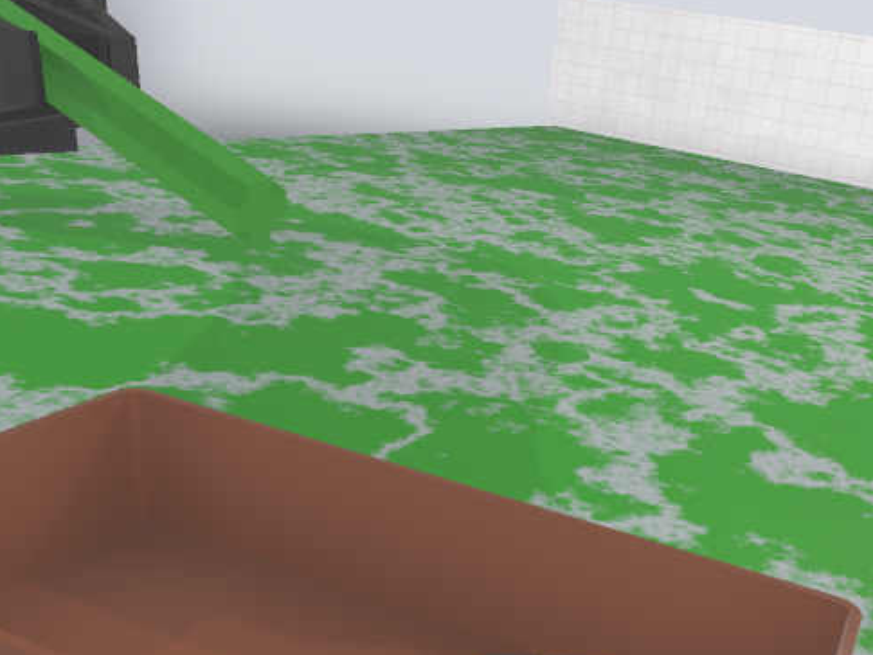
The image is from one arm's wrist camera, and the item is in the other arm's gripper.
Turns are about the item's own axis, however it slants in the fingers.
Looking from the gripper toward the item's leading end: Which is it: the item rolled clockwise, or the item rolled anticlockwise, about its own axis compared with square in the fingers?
clockwise

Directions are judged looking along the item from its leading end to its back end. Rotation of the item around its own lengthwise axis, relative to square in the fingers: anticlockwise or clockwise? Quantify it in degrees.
13° anticlockwise

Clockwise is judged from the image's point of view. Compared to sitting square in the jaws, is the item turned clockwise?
no
